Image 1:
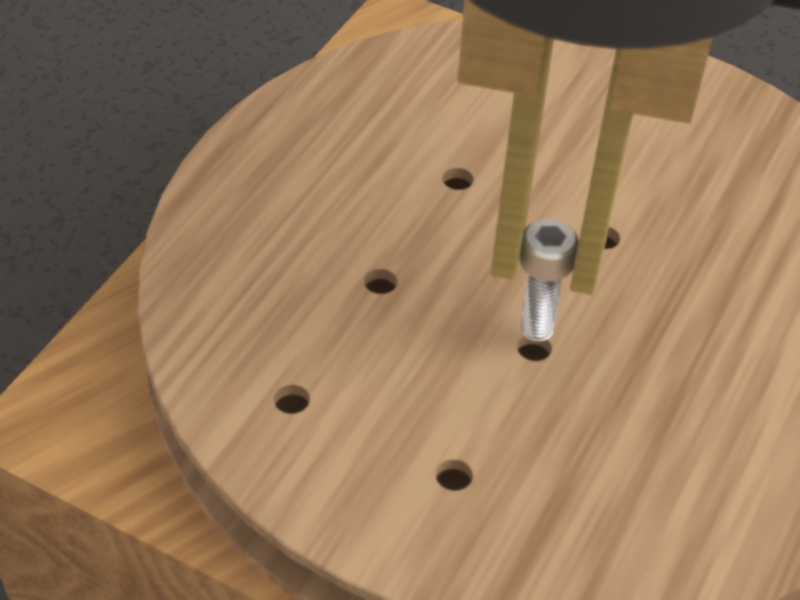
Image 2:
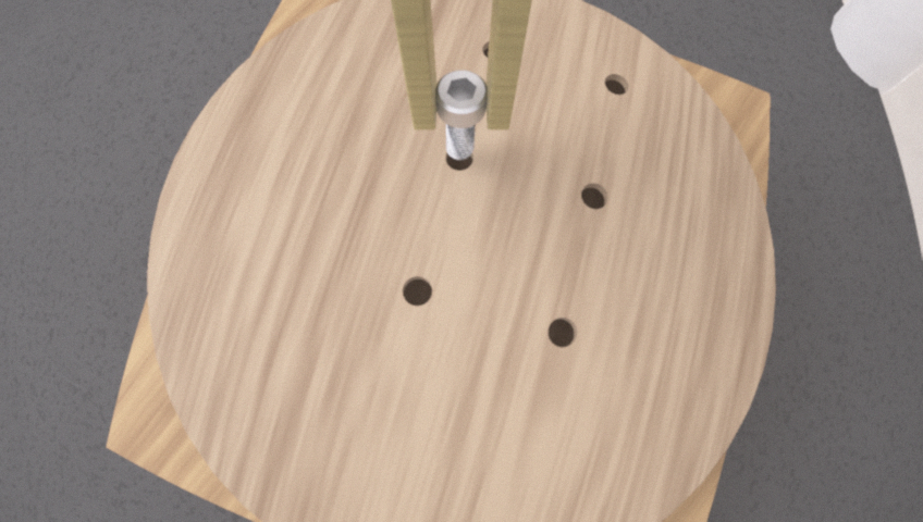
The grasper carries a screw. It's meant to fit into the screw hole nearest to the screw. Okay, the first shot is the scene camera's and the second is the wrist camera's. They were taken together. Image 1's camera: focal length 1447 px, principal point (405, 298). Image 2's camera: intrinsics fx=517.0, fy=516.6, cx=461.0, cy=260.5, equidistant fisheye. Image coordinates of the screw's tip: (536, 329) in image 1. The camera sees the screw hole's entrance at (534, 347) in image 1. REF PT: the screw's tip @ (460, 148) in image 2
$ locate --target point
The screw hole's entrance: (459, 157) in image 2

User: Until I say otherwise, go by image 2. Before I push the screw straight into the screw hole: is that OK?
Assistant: Yes. It's lined up and straight, so slide it straight in.
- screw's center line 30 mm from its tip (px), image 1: (549, 242)
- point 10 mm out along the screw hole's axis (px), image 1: (538, 320)
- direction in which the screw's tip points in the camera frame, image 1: [-0.03, 0.66, 0.75]
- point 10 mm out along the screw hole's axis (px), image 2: (459, 143)
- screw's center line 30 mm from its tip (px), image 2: (461, 93)
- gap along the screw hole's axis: 6.8 mm
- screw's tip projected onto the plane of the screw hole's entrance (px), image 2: (459, 157)
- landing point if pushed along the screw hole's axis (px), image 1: (533, 347)
